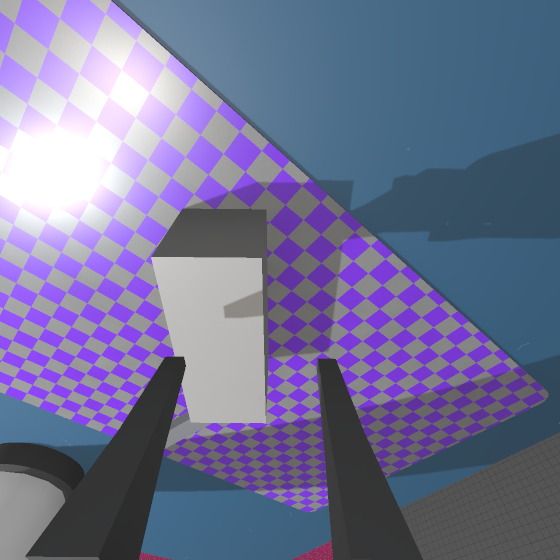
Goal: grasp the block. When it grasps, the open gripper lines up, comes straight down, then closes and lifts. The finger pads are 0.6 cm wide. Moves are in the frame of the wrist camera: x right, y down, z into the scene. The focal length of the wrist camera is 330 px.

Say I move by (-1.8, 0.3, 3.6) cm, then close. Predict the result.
It's held firmly, and lifts cleanly.

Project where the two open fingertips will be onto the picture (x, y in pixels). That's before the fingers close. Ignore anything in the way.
(168, 348) and (272, 350)

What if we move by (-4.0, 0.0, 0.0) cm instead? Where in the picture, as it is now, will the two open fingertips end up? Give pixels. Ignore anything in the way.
(84, 361) and (216, 362)

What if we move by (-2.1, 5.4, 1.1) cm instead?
(143, 479) and (265, 481)
